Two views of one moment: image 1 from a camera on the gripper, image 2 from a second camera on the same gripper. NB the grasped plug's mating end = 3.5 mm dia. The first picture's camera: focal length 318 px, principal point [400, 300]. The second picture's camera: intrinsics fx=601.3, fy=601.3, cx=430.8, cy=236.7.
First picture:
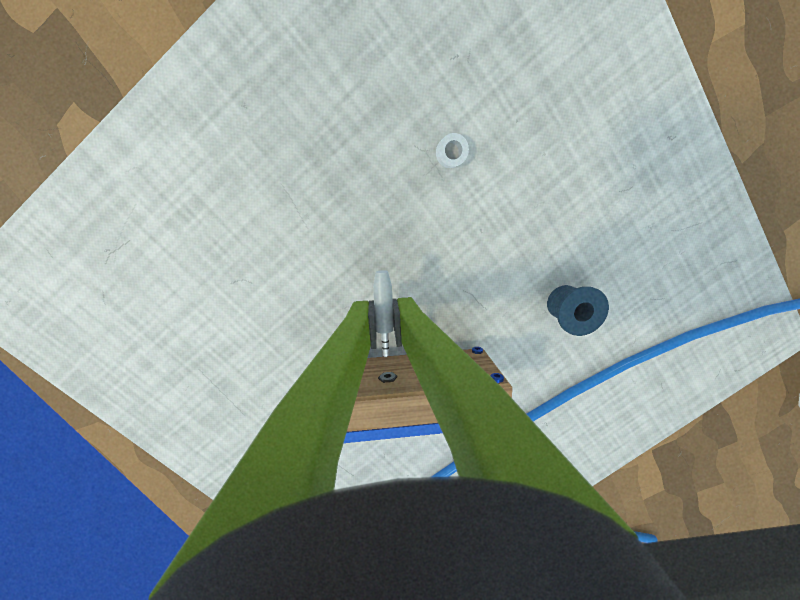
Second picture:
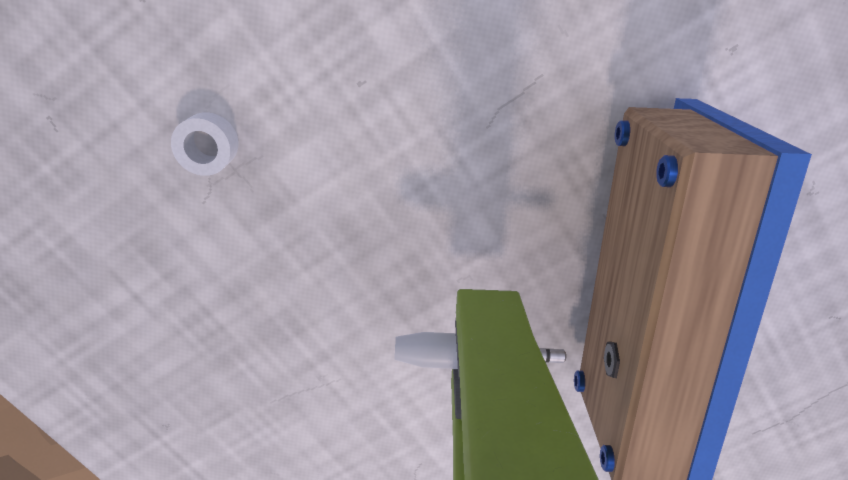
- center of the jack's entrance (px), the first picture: [387, 375]
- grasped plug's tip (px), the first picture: [386, 355]
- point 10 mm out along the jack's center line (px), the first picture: [386, 358]
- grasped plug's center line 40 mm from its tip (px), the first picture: [382, 278]
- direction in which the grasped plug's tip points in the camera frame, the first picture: [0.03, 0.95, 0.30]
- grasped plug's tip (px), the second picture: [565, 356]
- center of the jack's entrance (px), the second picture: [609, 359]
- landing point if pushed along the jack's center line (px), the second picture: [608, 357]
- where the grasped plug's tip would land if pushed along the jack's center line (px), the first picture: [387, 375]
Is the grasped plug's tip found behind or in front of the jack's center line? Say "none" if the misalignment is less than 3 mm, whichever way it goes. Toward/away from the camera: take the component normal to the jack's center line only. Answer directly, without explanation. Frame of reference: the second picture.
none
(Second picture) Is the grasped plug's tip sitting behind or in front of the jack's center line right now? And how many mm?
behind, 0.6 mm
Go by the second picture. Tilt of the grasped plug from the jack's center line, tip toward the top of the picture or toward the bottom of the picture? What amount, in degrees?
down, 1°
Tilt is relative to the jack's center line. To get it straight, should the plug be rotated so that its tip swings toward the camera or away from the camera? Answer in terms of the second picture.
Toward the camera
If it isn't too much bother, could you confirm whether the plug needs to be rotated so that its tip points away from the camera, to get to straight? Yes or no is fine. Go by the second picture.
No
